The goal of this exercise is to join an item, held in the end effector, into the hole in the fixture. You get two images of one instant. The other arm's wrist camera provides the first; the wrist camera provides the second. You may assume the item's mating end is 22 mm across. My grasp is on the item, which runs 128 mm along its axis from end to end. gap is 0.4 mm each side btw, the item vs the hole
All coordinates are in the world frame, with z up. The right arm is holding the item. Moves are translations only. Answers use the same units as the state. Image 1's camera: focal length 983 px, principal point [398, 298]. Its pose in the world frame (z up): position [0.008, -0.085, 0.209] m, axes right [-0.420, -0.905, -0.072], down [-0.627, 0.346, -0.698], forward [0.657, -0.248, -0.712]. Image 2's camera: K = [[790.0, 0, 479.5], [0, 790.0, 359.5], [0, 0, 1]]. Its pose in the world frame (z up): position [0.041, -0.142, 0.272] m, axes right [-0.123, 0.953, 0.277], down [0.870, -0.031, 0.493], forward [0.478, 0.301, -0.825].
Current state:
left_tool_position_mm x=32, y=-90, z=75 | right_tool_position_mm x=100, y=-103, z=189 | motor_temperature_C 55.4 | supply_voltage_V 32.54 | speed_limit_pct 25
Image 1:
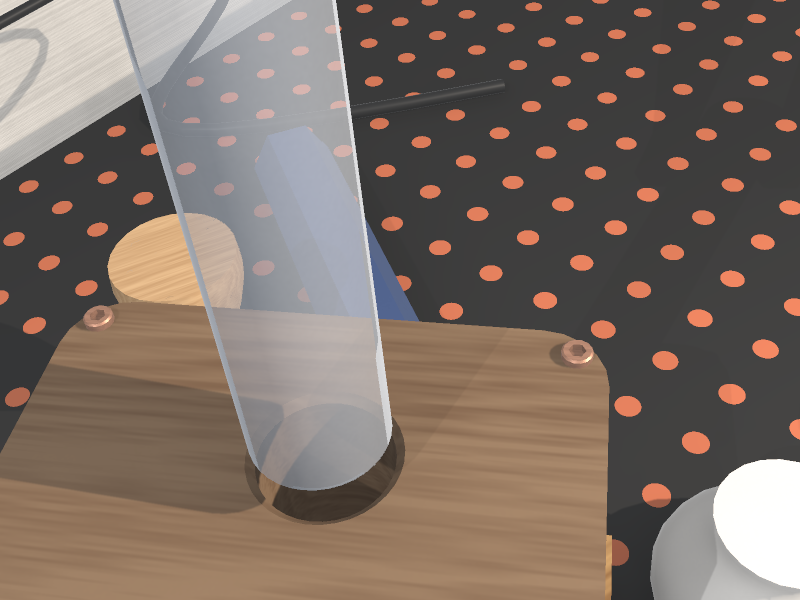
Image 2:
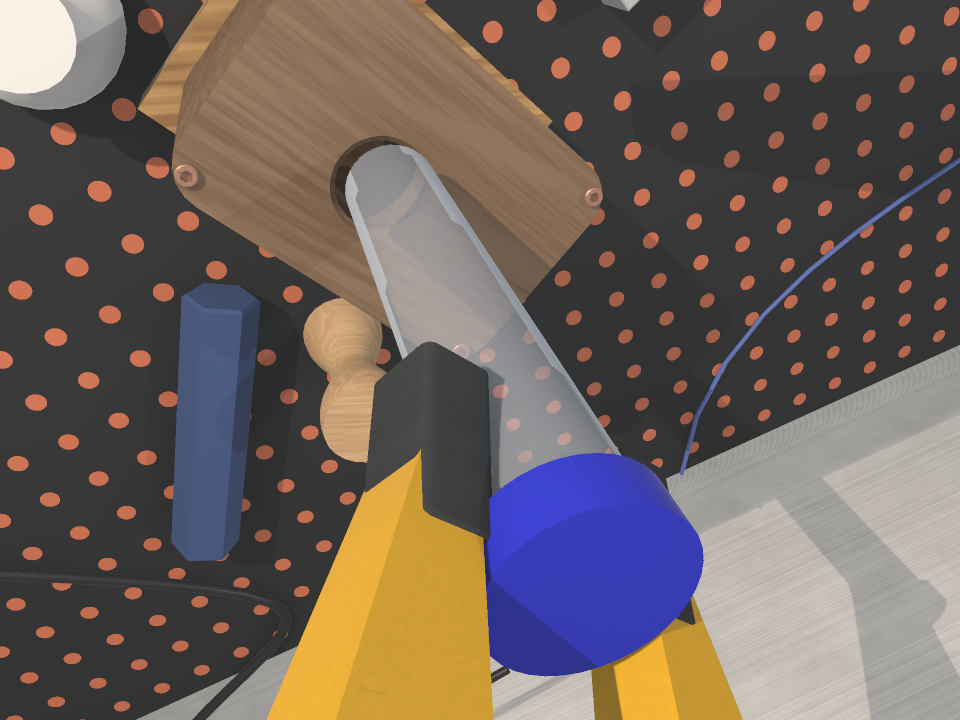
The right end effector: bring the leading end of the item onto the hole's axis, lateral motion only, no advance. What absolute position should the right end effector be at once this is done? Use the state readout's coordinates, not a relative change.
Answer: x=103, y=-104, z=189

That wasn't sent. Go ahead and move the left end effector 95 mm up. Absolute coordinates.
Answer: x=32, y=-90, z=170
